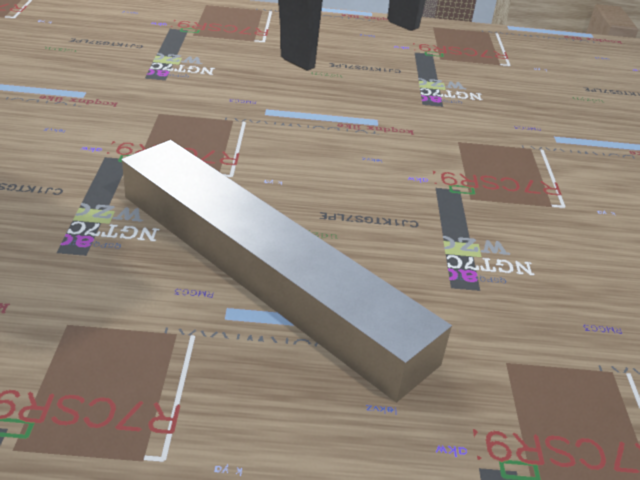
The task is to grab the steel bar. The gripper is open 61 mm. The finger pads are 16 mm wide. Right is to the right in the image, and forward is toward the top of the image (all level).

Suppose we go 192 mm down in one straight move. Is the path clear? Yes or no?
No
